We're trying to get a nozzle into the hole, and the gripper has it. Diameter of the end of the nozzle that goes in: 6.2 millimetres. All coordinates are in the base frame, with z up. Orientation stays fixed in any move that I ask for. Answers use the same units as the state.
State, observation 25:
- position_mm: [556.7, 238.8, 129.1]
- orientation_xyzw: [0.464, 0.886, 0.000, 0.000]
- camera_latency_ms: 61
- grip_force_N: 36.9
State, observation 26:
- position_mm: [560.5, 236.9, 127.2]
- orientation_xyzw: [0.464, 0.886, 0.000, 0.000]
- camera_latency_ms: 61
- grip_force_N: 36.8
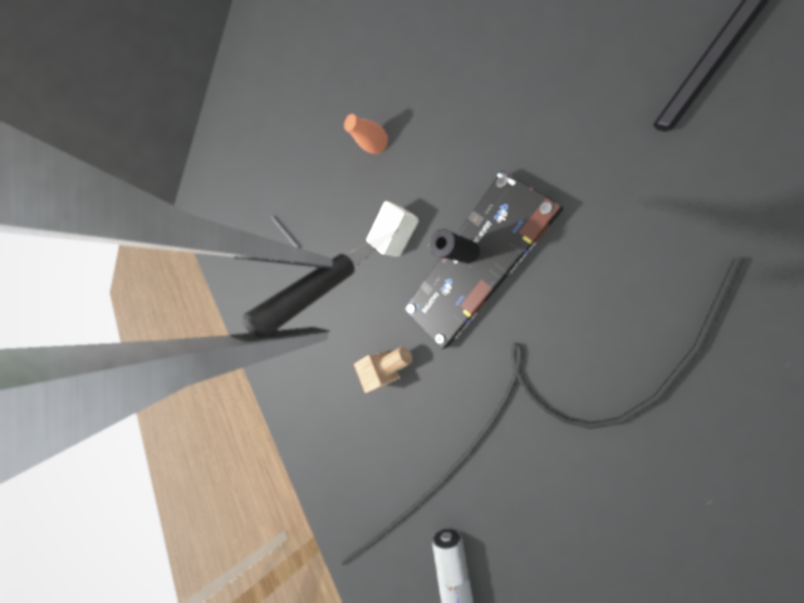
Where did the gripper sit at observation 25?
[556.7, 238.8, 129.1]
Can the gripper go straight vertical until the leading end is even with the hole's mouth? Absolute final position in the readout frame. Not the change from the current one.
[560.5, 236.9, 87.5]
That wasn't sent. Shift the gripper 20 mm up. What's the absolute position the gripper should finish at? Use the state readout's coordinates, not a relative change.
[560.5, 236.9, 147.2]
